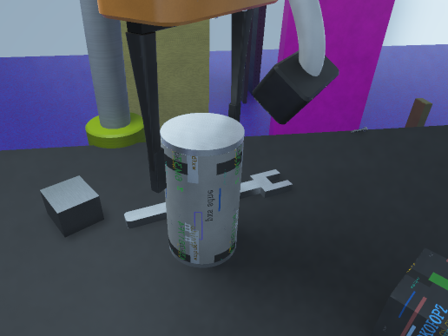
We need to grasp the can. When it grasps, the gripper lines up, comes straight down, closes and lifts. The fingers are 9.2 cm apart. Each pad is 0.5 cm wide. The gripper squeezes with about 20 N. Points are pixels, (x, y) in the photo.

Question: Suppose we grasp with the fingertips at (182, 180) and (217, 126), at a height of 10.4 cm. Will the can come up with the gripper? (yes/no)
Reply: yes
